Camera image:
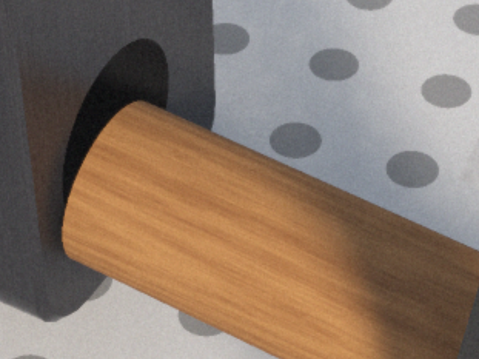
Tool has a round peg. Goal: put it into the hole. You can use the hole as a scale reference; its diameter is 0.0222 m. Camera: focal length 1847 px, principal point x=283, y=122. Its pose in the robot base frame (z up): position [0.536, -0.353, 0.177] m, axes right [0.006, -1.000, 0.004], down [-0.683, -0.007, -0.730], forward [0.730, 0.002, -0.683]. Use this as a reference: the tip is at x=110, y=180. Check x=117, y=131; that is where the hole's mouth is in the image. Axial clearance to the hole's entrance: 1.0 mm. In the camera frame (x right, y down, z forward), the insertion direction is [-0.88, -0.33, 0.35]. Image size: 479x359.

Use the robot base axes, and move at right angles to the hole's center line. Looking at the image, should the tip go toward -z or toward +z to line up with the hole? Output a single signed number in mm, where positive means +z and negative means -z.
4
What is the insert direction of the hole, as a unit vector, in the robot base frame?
[0.47, 0.88, 0.00]
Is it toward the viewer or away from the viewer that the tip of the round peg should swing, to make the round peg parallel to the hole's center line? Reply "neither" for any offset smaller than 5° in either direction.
neither
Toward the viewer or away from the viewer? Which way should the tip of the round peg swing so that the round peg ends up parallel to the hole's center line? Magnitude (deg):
away, 4°
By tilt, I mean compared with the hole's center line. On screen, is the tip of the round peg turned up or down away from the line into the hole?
up
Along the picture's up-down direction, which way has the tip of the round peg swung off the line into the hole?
Upward
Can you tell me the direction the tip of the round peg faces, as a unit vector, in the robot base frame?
[0.47, 0.88, 0.08]
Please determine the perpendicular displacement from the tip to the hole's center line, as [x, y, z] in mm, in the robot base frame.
[3.1, -1.7, 4.2]
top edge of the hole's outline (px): x=154, y=40
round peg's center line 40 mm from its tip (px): x=429, y=329
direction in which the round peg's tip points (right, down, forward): [-0.88, -0.39, 0.29]
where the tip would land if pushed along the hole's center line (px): x=102, y=177
